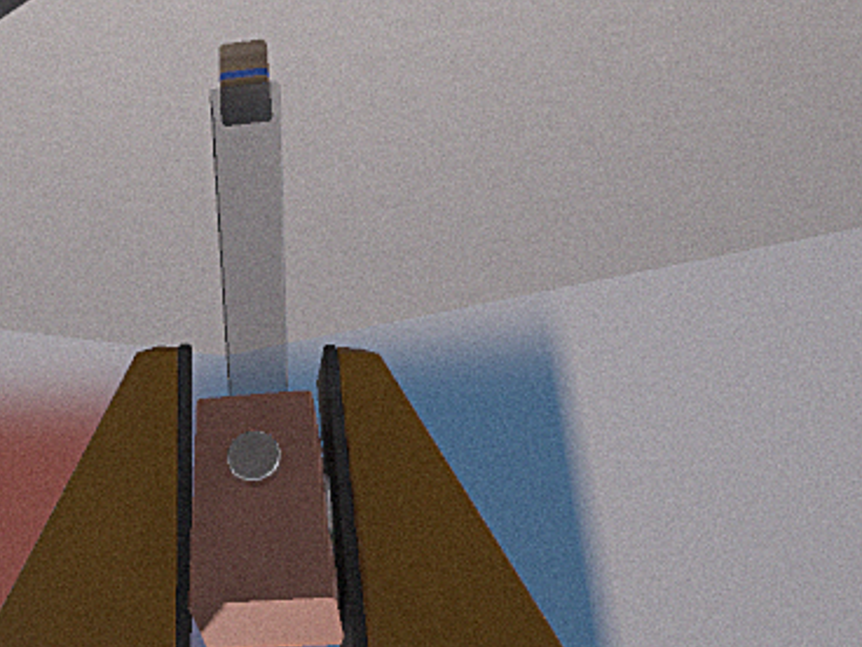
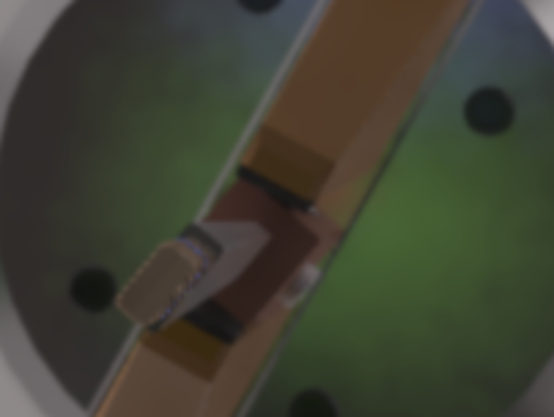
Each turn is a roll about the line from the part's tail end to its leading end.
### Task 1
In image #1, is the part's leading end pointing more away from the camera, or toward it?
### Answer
away
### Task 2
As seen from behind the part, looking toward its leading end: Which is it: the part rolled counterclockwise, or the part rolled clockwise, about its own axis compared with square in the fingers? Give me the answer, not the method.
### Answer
counterclockwise
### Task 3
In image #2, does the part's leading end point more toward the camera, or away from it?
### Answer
toward
